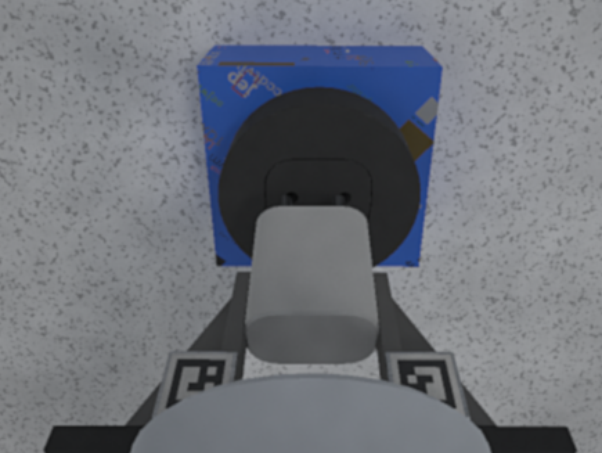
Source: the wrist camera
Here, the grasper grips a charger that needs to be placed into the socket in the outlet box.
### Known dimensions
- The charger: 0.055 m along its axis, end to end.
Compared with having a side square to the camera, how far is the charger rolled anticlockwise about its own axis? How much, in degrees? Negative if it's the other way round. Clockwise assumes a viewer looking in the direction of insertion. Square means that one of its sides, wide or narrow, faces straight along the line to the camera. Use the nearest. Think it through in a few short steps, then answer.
Across its tip, its midline runs from (279, 198) to (344, 198)
Square to the camera, that would run from (279, 198) to (344, 198)
So it's rolled about 0°
Final answer: 0
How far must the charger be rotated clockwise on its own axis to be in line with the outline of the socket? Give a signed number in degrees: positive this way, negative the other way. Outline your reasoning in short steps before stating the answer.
Across its tip, its midline runs from (279, 198) to (344, 198)
Matched to the socket, that would run from (279, 198) to (344, 198)
So it's rolled about 0°
Final answer: 0
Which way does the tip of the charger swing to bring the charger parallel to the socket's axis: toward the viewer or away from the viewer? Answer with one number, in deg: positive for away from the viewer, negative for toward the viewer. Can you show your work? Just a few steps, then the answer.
Tip at (312, 198)
50 mm back along its center line: (311, 324)
If it were straight, that would be at (311, 292)
The difference has a component of 36.5 px away from the viewer
At about 2.87 px/mm, that's 36.5 / 2.87 = 12.7 mm
Its tail end leans asin(12.7 / 50) = 15° that way, so its tip points toward the viewer
Final answer: 15
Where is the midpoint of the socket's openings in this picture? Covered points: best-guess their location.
(318, 197)
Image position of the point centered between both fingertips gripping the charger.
(311, 276)
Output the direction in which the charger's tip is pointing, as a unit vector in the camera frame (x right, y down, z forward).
[0.00, -0.64, 0.77]
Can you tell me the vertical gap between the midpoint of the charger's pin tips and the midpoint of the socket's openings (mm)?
1.1
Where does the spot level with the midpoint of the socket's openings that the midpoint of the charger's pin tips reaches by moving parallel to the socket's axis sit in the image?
(312, 196)
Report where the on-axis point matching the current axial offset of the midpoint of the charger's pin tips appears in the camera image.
(318, 199)
